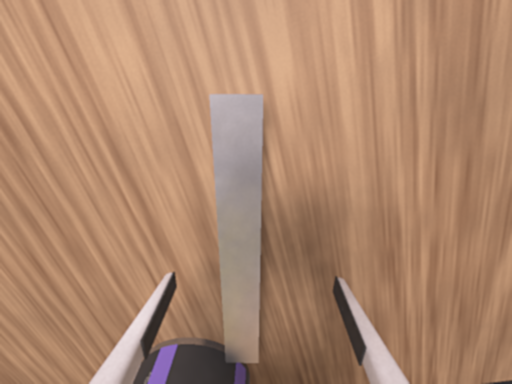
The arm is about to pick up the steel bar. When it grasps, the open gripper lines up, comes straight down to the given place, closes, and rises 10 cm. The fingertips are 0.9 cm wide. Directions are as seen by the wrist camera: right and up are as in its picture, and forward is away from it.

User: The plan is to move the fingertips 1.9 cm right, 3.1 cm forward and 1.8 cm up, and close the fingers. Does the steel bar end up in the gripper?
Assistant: No

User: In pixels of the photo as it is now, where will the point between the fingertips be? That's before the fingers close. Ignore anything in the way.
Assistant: (288, 229)

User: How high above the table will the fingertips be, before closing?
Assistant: 0.1 cm

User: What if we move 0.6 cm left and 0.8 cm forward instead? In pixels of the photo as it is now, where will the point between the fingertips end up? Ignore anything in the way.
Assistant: (242, 275)
